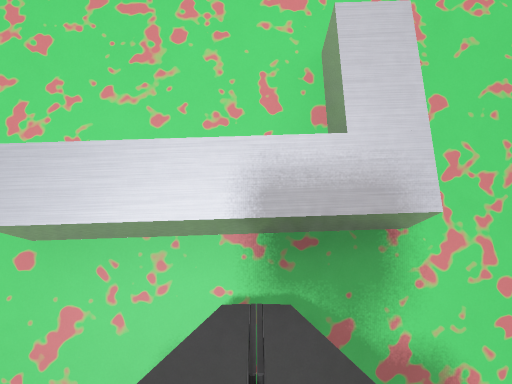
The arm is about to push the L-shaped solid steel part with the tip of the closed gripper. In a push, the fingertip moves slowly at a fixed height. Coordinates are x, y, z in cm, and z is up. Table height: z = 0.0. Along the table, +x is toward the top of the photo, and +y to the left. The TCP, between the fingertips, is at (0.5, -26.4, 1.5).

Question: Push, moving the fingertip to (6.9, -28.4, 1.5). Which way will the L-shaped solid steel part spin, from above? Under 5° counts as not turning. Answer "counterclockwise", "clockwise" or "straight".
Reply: counterclockwise
